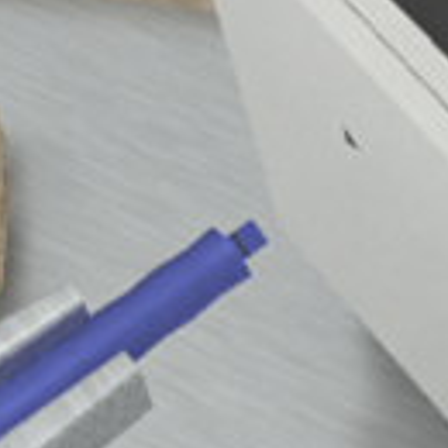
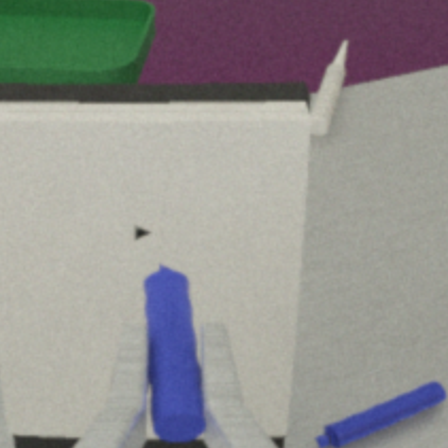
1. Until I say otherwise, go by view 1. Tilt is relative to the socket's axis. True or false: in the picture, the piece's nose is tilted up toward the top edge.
True
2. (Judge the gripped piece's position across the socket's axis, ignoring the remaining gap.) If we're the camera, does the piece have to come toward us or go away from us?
away from us
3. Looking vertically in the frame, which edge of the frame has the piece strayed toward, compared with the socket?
The bottom edge
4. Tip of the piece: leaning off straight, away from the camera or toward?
Away
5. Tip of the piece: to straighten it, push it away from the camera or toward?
Toward
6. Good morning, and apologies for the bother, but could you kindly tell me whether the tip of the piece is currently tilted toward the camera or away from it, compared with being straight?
Away
